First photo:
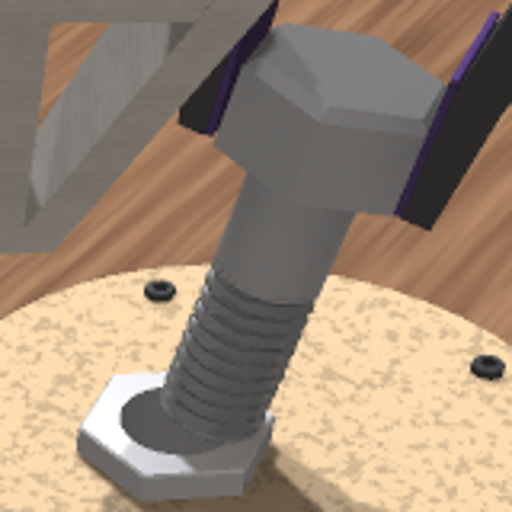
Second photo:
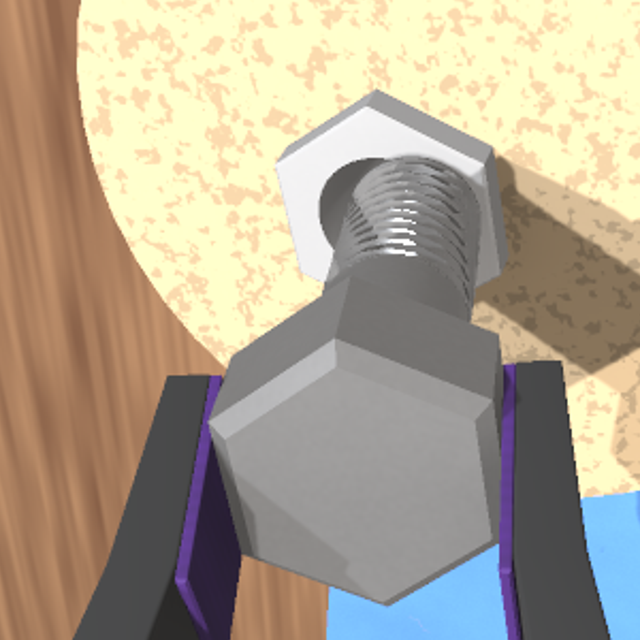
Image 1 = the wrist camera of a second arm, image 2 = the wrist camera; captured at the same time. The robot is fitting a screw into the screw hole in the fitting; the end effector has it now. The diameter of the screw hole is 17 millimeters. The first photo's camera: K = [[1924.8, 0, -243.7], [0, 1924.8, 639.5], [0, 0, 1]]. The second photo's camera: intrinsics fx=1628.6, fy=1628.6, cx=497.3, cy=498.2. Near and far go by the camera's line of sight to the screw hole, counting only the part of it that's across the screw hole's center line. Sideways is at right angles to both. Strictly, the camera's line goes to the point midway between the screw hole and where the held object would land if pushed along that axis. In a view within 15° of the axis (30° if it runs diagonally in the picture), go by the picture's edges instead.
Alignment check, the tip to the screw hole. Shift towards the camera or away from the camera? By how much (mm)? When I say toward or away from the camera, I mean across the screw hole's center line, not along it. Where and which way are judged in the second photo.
Away, 3.7 mm
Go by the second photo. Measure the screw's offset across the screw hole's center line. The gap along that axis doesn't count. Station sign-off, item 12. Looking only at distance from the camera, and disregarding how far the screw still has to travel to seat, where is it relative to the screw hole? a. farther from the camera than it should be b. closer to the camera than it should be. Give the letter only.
b
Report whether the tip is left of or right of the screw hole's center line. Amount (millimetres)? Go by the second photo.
Right, 2.6 mm
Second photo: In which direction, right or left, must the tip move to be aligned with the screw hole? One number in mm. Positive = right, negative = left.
-2.6
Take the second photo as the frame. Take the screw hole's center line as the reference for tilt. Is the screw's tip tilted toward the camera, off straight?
No.
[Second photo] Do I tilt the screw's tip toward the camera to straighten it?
Yes.
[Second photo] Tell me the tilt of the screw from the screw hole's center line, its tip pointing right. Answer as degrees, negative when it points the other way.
-7
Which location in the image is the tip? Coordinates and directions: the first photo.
[209, 411]
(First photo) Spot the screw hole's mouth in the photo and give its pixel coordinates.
[177, 420]
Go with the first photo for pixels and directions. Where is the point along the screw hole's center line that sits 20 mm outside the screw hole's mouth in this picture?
[191, 307]
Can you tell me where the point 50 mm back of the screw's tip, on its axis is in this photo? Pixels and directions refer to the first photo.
[336, 109]
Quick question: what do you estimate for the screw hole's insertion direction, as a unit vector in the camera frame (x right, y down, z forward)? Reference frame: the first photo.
[0.04, 0.73, 0.69]
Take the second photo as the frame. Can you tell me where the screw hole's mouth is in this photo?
[387, 222]
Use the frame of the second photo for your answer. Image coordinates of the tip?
[415, 217]
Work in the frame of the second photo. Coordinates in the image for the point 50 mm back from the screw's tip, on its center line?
[367, 454]
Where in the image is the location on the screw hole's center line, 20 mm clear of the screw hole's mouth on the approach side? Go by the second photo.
[336, 317]
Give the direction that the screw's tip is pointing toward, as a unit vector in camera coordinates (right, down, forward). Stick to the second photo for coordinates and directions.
[0.04, -0.57, 0.82]
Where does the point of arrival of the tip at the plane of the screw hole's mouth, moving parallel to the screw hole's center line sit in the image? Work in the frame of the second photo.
[418, 209]
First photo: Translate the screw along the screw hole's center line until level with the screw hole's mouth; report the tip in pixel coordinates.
[207, 420]
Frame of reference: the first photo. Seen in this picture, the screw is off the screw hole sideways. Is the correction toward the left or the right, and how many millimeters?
Toward the left, 4.5 mm
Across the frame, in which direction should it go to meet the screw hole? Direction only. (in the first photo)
left
